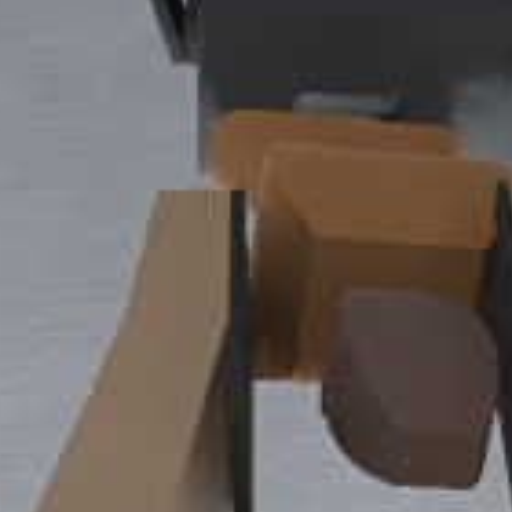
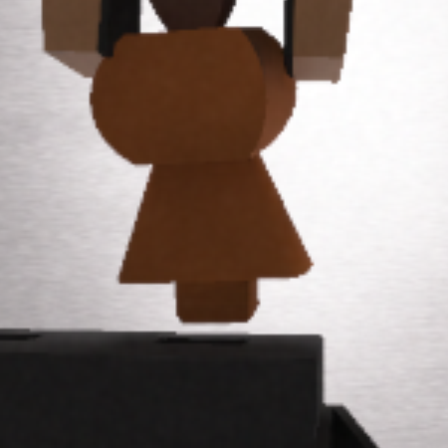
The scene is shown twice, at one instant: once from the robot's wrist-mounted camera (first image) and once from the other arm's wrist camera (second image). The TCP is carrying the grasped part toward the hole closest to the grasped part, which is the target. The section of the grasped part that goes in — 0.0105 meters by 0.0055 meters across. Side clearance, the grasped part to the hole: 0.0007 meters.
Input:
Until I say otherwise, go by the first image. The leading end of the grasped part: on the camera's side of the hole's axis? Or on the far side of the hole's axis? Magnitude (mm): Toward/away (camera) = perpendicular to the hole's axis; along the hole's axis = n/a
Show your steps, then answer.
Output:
The first image: leading end at (329, 135), hole at (348, 122)
The second image: leading end at (219, 317), hole at (203, 339)
Let g be the gap along the axis, d the offset away from the first image's camera, and s the offset to the right in the first image
s ≈ -2.1 mm
In the first image it looks 1.2 mm out along the axis: 0.57 g + 0.82 d + 0.01 s = 1.2
In the second image it looks 2.9 mm out along the axis: 0.99 g + 0.13 d + 0.01 s = 2.9
Solving: g = 3.0 mm, d = -0.6 mm
Answer: Camera's side, 0.6 mm
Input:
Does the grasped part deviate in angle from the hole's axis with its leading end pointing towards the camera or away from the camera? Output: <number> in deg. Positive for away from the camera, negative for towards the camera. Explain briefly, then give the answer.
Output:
If it were straight, the grasped part would be seen about 35° from end-on
It's seen about 24° from end-on
Its rear end leans 35 - 24 = 11° towards the camera, so its leading end points away from the camera
Answer: 11
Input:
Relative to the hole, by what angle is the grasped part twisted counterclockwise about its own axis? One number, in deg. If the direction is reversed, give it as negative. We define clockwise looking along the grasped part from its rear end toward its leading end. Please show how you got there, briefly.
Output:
Across its leading end, its midline runs from (286, 131) to (372, 139)
Matched to the hole, that would run from (286, 136) to (372, 134)
So it's rolled about 7° clockwise
Answer: -7
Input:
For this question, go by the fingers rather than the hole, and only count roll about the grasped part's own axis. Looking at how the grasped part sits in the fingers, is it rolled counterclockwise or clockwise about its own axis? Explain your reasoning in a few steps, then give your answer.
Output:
Across its leading end, its midline runs from (286, 131) to (372, 139)
Square in the fingers, that would run from (286, 138) to (372, 132)
So it's rolled about 10° clockwise
Answer: Clockwise
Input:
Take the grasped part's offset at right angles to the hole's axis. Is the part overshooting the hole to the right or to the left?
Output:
left
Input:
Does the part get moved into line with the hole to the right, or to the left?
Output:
right
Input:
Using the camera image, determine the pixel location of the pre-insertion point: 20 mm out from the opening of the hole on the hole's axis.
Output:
(357, 236)
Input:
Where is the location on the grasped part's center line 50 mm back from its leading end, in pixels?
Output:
(408, 375)
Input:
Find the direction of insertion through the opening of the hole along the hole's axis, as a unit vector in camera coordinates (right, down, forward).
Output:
[-0.02, -0.55, 0.84]
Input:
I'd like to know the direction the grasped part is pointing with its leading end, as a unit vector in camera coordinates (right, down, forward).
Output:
[-0.11, -0.36, 0.93]
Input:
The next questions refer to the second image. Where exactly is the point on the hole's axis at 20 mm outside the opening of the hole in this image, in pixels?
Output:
(209, 192)
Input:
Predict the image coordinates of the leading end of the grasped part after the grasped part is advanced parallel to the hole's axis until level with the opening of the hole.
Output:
(218, 340)
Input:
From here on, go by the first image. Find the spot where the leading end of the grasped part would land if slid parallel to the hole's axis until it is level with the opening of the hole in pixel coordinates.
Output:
(328, 119)
